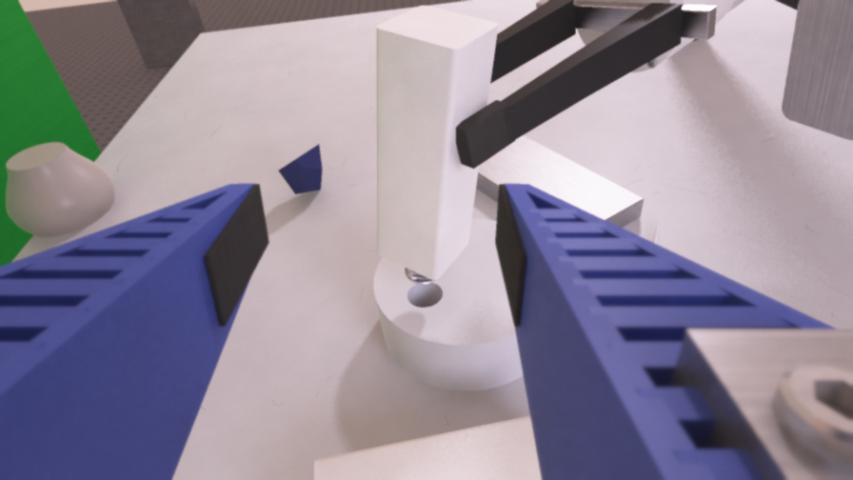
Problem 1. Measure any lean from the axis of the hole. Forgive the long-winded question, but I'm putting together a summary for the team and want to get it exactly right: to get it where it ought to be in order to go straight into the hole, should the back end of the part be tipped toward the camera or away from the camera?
Away

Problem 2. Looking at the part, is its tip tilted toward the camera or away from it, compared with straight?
away

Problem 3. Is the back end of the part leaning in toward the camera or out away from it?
toward

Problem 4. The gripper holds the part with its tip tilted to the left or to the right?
The tip is tilted to the left.
